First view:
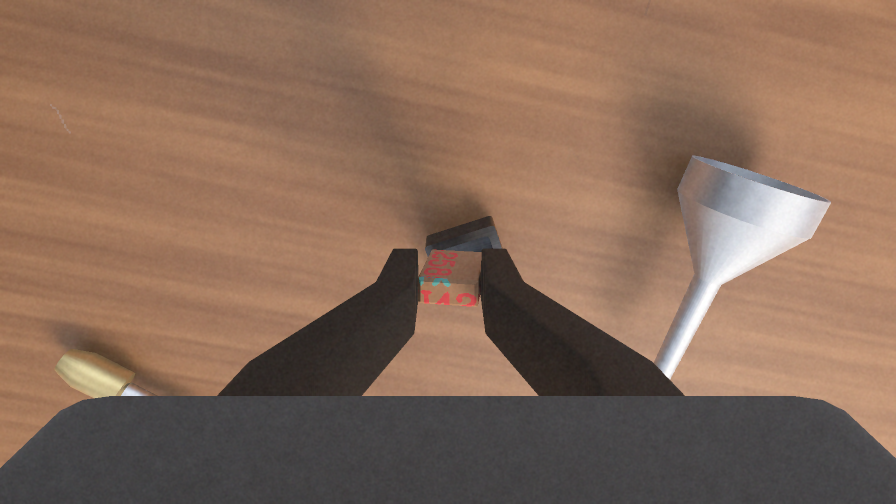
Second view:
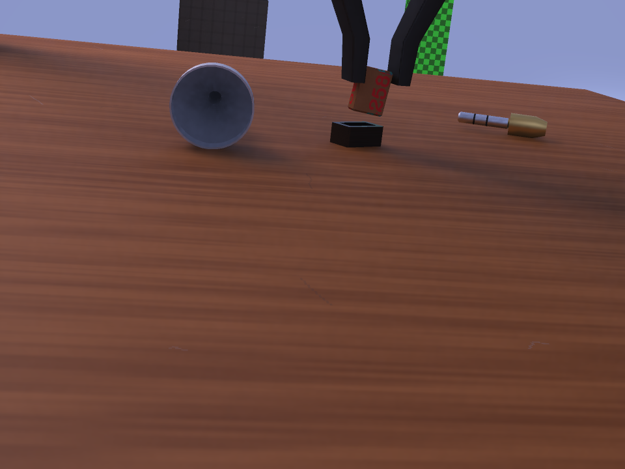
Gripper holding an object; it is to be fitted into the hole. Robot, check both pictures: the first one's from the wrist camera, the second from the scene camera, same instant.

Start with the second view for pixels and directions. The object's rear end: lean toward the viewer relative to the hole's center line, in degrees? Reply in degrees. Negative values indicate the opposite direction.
-3.2
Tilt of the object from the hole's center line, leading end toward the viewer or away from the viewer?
Toward
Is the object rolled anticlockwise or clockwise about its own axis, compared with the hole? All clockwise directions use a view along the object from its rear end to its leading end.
Clockwise
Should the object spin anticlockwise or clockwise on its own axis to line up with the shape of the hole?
Anticlockwise
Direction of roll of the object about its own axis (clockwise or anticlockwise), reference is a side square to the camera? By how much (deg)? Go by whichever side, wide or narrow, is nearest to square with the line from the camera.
24.5° anticlockwise
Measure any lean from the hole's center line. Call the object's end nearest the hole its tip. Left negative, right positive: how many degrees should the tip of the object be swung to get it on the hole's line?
8.0°
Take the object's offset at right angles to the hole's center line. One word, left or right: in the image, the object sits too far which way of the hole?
right
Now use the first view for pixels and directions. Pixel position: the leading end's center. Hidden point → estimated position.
(458, 261)
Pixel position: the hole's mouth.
(466, 256)
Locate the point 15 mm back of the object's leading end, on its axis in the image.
(451, 282)
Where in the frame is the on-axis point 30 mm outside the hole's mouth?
(469, 300)
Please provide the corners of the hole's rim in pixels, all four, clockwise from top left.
(435, 252), (488, 235), (496, 260), (444, 277)
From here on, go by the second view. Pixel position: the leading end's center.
(364, 112)
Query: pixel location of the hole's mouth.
(357, 124)
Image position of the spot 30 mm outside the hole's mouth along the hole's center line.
(365, 61)
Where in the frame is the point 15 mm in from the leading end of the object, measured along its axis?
(372, 82)
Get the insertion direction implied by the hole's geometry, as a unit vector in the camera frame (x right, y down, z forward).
[-0.10, 0.96, 0.27]
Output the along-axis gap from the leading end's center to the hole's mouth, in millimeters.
5.8
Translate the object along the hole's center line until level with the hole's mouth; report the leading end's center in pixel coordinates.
(363, 124)
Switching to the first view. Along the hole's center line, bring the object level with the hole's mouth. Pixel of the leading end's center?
(458, 254)
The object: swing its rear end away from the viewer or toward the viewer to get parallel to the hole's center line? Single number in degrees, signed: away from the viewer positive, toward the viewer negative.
0.9
